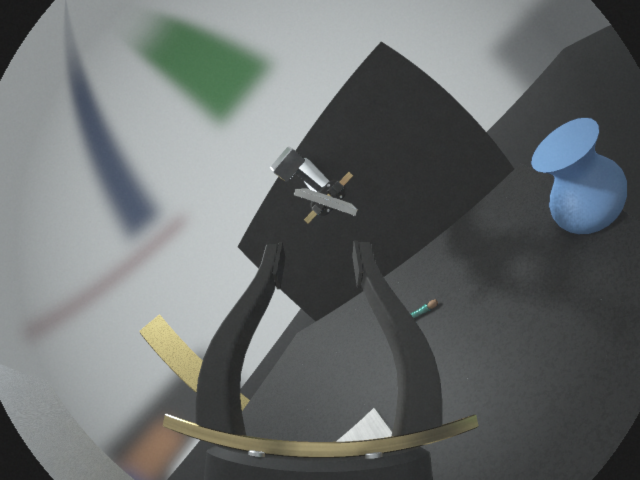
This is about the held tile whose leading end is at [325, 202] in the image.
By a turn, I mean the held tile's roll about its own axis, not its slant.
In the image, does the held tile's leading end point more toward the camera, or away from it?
toward
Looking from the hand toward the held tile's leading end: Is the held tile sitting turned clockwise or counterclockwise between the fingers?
clockwise
